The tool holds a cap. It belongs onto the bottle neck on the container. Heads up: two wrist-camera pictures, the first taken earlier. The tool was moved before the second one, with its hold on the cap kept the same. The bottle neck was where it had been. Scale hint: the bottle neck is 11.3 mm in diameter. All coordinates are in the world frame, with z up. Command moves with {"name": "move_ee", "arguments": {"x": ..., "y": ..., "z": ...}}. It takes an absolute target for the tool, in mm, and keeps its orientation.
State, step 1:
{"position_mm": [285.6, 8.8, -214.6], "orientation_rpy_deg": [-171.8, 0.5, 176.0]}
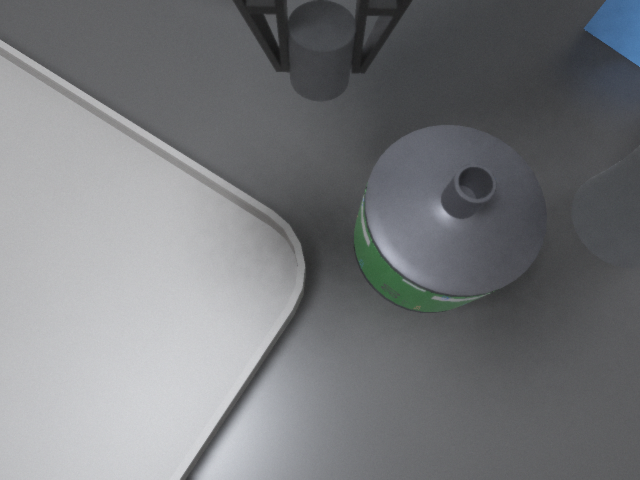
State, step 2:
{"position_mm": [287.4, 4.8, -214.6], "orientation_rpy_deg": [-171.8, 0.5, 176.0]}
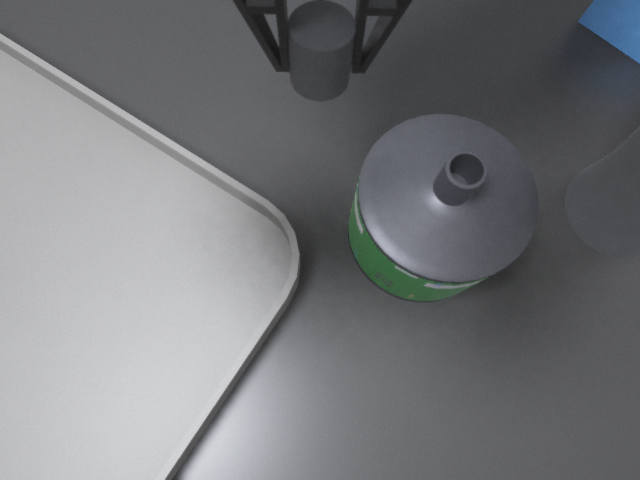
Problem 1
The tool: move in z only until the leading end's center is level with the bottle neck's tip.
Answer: {"name": "move_ee", "arguments": {"x": 287.4, "y": 4.8, "z": -226.6}}
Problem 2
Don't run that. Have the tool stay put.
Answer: {"name": "move_ee", "arguments": {"x": 287.4, "y": 4.8, "z": -214.6}}
